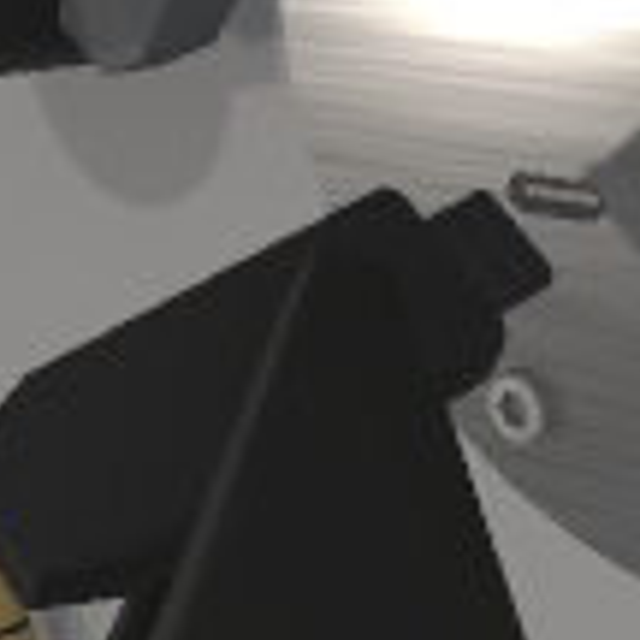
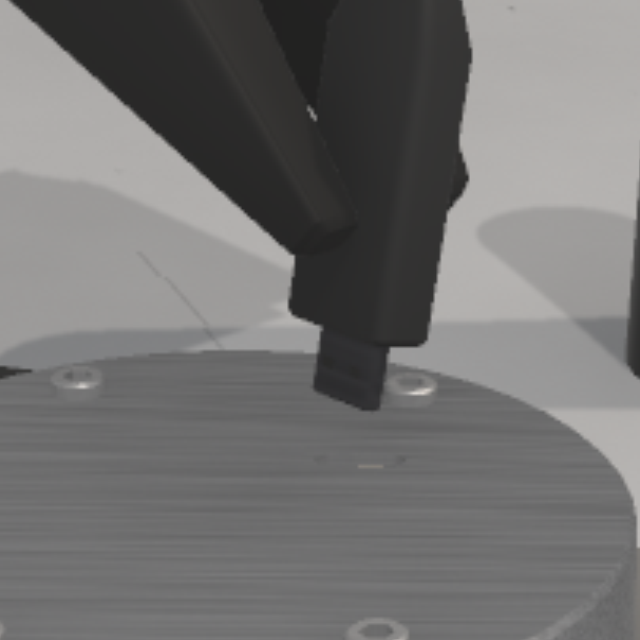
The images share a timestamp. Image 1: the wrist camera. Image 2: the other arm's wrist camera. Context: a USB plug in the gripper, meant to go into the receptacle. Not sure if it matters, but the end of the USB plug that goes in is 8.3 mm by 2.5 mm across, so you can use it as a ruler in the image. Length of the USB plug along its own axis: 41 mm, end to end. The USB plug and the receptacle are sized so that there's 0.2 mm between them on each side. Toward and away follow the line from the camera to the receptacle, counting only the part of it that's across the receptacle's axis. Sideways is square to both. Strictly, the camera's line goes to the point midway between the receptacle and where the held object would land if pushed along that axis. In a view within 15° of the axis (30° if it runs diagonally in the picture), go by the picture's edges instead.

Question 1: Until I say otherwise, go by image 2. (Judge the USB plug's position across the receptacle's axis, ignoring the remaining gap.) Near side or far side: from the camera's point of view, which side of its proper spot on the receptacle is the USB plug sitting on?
Far side
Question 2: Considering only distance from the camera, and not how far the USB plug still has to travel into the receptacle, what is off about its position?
It is too far from the camera
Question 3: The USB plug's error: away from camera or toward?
Away from the camera.
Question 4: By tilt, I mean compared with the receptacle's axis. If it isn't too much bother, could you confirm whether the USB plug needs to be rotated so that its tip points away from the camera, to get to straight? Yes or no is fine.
Yes
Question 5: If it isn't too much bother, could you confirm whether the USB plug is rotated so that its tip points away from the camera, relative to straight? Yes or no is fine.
No
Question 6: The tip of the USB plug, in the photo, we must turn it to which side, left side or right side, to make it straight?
right
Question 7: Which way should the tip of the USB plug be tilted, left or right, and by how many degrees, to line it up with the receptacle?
Right, 10.0 degrees
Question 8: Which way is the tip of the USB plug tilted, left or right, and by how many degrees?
Left, 10.0 degrees
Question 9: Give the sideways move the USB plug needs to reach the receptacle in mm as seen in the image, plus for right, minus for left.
+1.2 mm
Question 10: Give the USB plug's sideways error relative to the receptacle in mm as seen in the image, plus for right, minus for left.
-1.2 mm
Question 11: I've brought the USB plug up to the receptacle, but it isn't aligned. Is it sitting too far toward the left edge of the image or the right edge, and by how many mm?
The left edge, 1.2 mm
